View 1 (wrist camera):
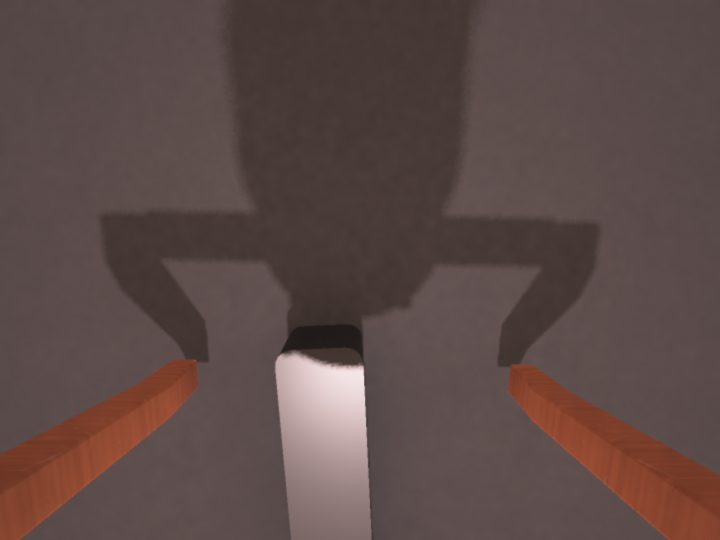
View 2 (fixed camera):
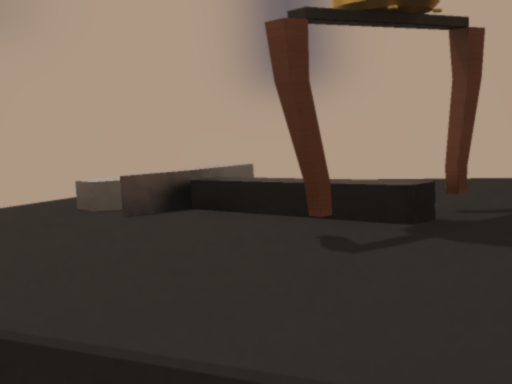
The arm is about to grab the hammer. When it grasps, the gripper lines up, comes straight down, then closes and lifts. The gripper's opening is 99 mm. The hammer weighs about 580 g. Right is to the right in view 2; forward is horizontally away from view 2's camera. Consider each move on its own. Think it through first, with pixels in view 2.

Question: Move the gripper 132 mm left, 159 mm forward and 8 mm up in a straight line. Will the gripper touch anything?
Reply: Path of the gripper's tip: [393, 203] to [179, 182]
Height above the table: 11 mm to 18 mm
After 178 mm, a finger hits the hammer at [252, 163].
Answer: Yes

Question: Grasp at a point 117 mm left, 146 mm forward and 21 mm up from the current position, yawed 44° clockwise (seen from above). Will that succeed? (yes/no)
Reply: Open fingertips: [130, 167] and [263, 160]
Their height above the table: 31 mm
Way in: clear.
Between the pads: nothing. They close 3 mm short of it.
Answer: no

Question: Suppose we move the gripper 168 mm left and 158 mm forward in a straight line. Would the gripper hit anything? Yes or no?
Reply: Path of the gripper's tip: [393, 203] to [130, 195]
Height above the table: 11 mm to 11 mm
After 178 mm, a finger hits the hammer at [230, 166].
Answer: Yes
